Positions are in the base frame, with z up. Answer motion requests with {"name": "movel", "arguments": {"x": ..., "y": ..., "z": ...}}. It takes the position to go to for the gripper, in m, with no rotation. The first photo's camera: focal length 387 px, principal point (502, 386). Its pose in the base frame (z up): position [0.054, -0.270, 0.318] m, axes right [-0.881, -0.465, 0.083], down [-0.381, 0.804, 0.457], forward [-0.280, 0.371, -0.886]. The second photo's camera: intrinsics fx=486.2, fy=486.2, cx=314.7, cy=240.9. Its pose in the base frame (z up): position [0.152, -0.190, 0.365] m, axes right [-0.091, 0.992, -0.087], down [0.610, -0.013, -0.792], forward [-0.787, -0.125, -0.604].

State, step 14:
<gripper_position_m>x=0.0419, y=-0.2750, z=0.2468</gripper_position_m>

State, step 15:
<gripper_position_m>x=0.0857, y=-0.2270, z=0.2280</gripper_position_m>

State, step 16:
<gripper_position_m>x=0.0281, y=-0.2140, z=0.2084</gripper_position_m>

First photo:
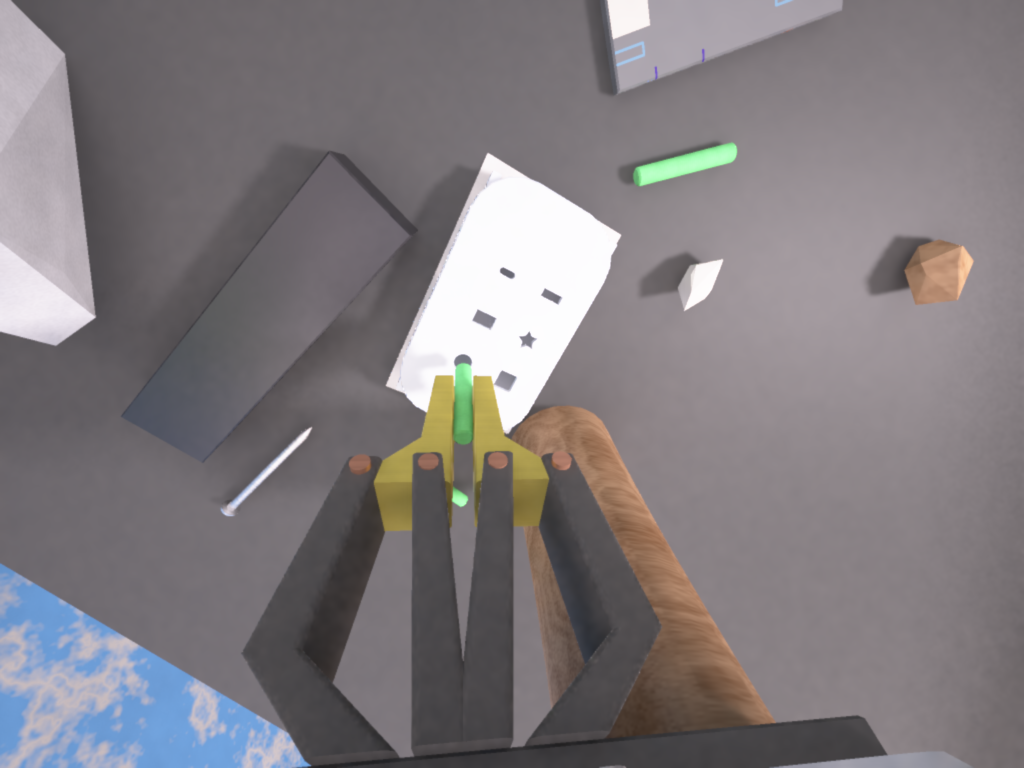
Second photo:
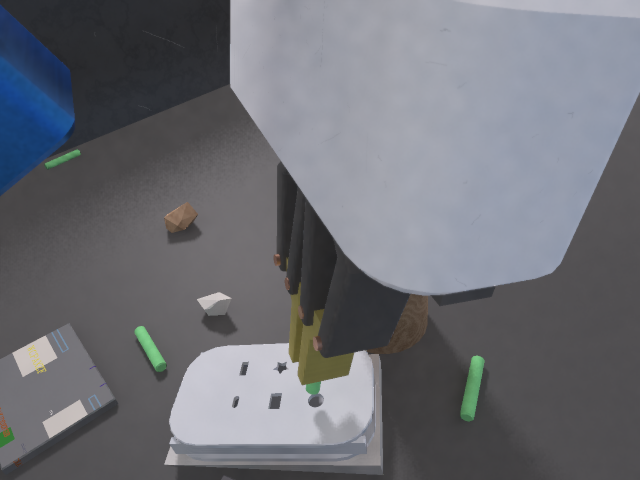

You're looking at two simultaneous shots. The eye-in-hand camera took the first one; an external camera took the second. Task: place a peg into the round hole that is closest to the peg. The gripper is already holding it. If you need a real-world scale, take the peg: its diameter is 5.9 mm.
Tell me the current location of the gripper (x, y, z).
x=0.0281, y=-0.2140, z=0.2084
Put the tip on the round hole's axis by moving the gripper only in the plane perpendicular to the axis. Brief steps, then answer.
Now at x=0.0281, y=-0.2140, z=0.2084
Move by x=-0.0001, y=0.0002, z=0.0000
x: 0.0281 - 0.0001 = 0.0280
y: -0.2140 + 0.0002 = -0.2138
z: 0.2084 + 0.0000 = 0.2084
Answer: {"name": "movel", "arguments": {"x": 0.0280, "y": -0.2138, "z": 0.2084}}
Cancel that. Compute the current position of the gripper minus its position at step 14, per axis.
x=-0.0138, y=0.0610, z=-0.0384
